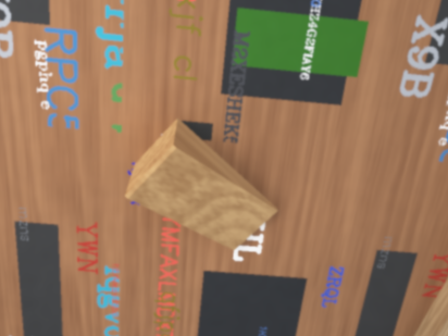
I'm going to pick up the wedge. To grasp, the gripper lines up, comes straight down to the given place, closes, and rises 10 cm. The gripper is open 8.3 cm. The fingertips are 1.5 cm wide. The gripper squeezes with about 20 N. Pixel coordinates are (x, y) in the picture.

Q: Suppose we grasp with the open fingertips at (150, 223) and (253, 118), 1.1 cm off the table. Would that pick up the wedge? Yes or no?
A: Yes
